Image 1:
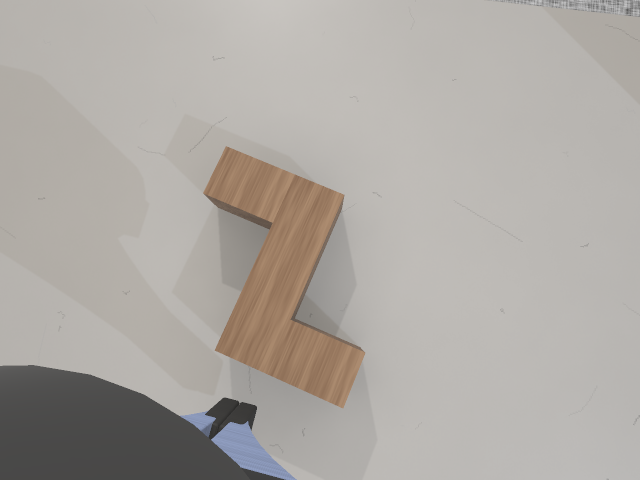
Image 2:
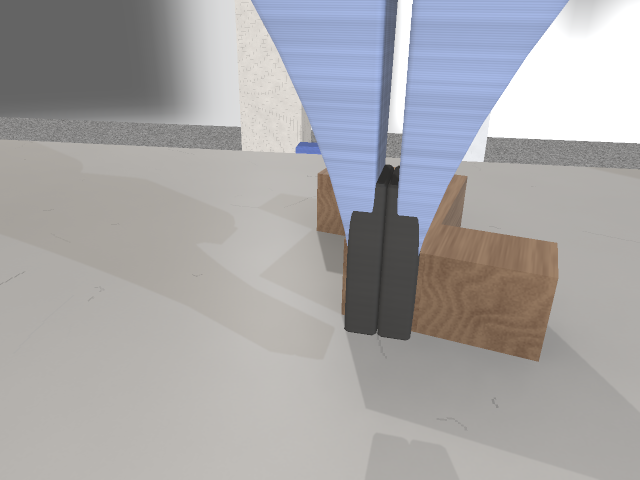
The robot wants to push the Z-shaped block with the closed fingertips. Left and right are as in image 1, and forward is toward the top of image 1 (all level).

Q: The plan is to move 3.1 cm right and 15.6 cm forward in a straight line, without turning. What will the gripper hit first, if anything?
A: The Z-shaped block
